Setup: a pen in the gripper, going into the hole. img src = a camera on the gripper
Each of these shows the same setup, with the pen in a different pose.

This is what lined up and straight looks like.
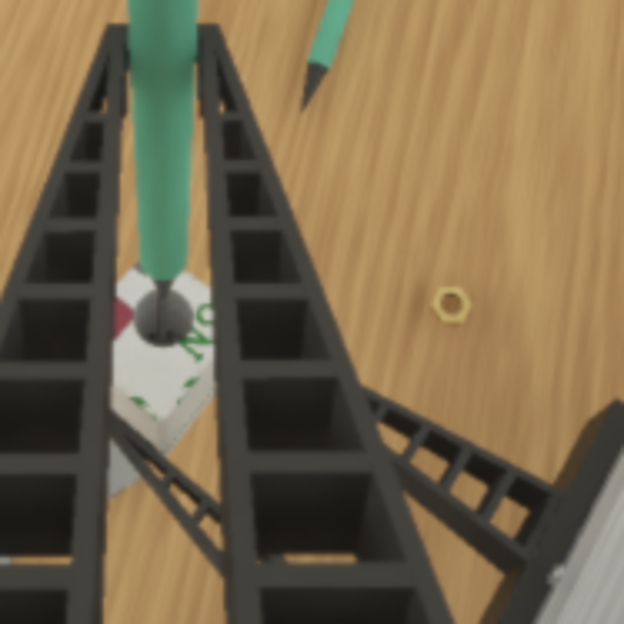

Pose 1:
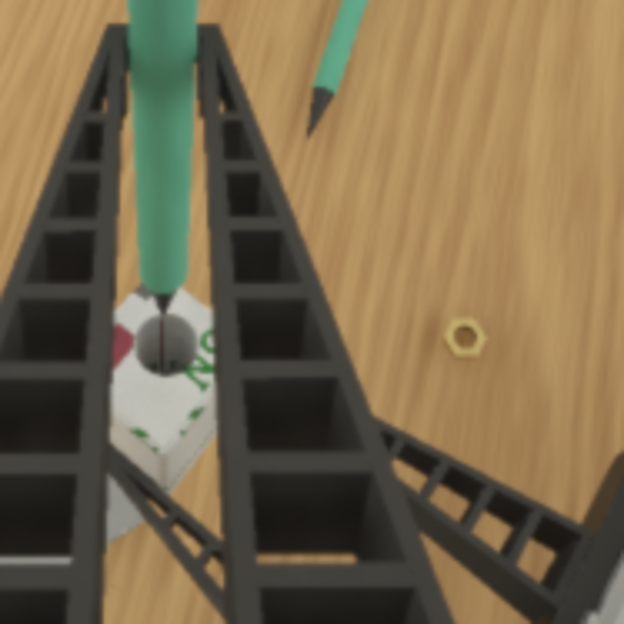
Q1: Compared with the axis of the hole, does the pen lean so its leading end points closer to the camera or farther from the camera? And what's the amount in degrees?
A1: 0°
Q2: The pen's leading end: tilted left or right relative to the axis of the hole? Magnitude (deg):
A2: 0°

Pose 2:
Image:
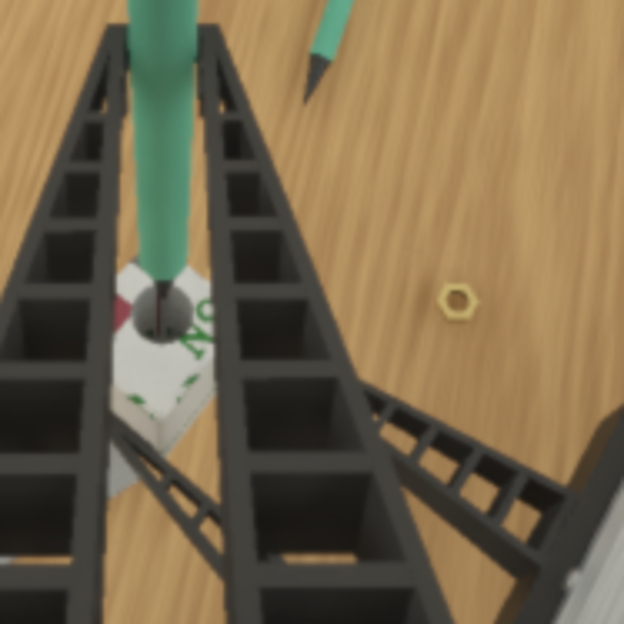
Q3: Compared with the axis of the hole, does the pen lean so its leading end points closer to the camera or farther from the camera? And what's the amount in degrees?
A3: 0°
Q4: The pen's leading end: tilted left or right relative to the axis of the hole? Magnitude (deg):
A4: 0°

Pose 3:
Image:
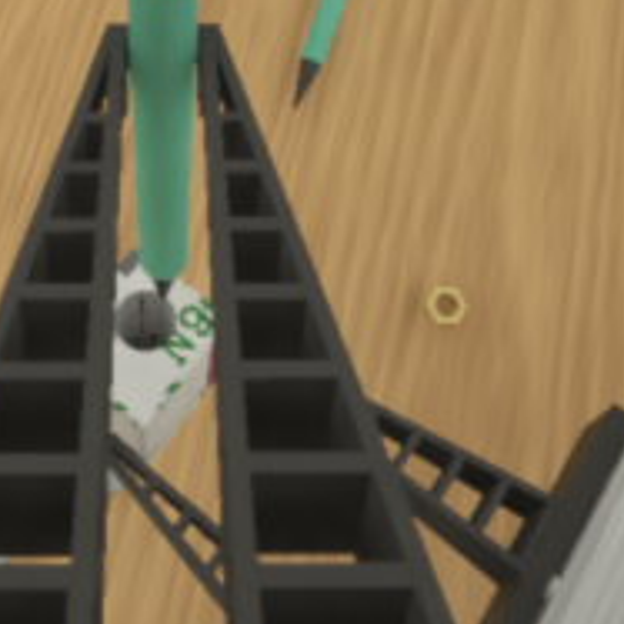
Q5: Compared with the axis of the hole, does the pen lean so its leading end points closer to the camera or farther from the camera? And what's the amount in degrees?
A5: 0°
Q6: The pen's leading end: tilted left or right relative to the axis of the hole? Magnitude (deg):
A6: 0°

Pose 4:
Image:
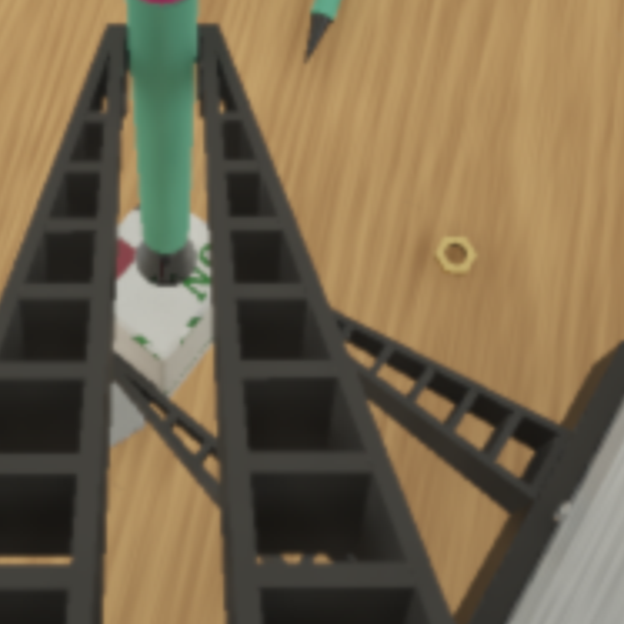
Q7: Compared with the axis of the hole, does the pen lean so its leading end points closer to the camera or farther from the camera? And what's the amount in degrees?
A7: 3° farther
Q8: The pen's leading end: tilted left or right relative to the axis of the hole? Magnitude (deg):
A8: 0°

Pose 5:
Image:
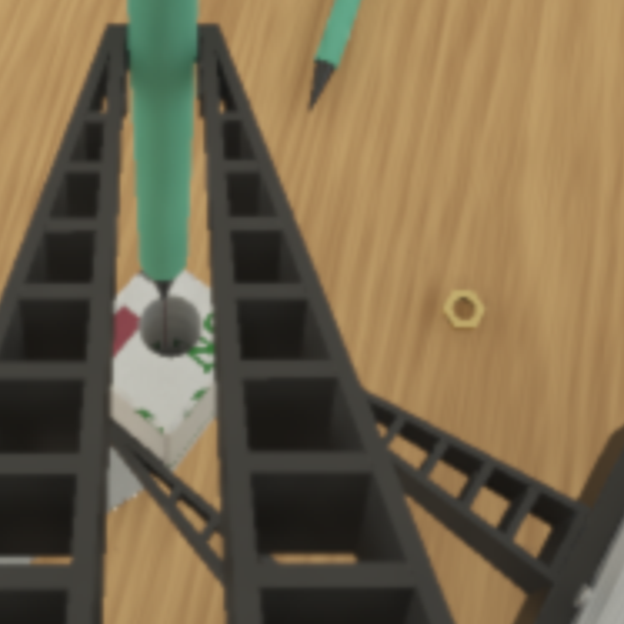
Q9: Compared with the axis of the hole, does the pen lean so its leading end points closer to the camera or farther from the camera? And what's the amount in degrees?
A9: 0°
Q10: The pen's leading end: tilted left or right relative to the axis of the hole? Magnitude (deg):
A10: 0°
